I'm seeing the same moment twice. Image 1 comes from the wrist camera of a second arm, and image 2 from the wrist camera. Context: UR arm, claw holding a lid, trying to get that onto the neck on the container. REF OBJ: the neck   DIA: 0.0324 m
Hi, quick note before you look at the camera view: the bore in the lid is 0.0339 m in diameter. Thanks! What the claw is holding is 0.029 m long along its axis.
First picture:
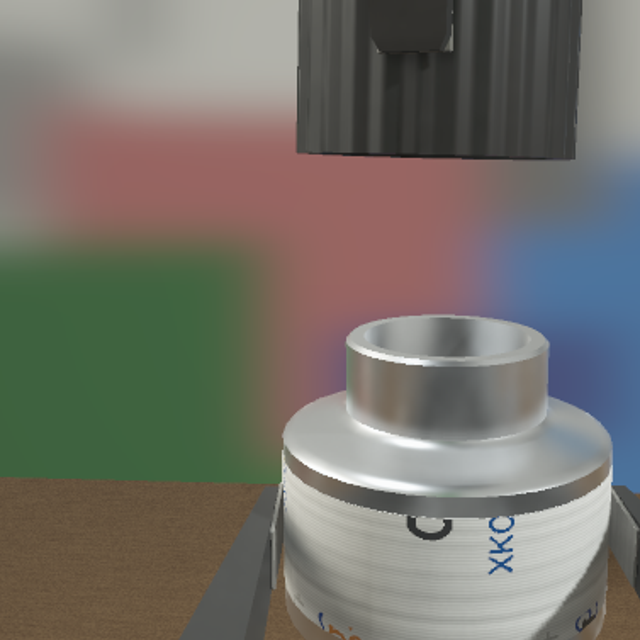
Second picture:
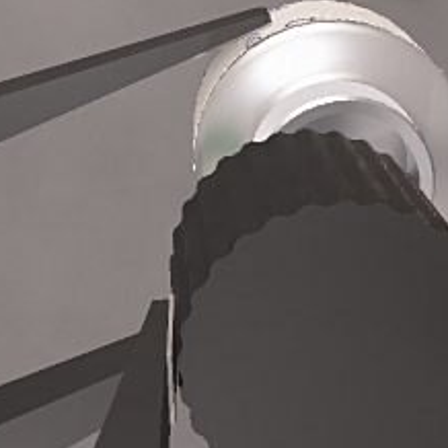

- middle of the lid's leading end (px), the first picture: (434, 156)
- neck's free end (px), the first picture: (446, 335)
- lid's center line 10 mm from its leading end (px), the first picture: (436, 86)
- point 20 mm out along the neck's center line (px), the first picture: (448, 211)
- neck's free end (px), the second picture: (344, 186)
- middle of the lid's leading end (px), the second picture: (304, 258)
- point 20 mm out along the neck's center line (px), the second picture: (362, 229)
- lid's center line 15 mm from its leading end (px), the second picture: (321, 304)
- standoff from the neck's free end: 28.8 mm
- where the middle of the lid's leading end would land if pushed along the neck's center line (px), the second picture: (287, 191)
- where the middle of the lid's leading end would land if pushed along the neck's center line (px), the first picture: (431, 350)
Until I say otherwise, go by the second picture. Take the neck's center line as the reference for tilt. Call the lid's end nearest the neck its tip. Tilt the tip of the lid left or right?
Right
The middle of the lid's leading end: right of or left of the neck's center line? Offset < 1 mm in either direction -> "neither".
left
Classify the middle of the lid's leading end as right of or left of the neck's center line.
left
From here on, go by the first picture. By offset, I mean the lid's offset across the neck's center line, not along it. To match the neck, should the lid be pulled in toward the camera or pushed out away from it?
Pushed out
